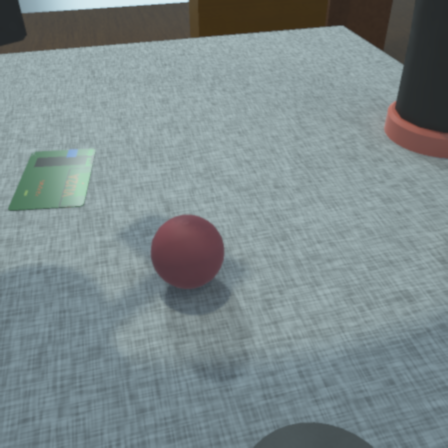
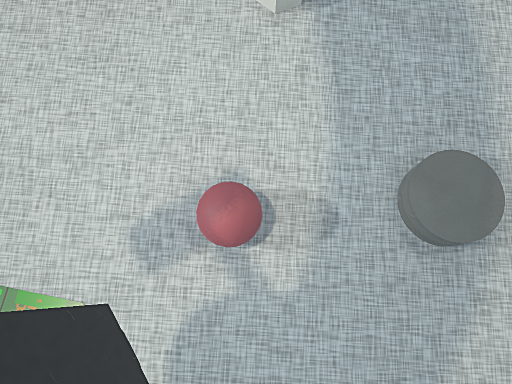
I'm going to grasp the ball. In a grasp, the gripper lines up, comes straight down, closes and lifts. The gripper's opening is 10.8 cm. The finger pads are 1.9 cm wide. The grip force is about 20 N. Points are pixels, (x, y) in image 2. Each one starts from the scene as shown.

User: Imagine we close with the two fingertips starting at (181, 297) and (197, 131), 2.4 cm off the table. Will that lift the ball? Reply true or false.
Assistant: false

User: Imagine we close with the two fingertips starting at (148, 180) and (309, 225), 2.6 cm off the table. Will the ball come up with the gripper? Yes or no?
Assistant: Yes

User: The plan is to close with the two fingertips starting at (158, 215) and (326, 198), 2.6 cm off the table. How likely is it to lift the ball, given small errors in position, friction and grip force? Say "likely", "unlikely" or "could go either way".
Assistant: likely

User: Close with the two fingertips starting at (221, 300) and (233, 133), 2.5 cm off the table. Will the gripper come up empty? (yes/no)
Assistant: no
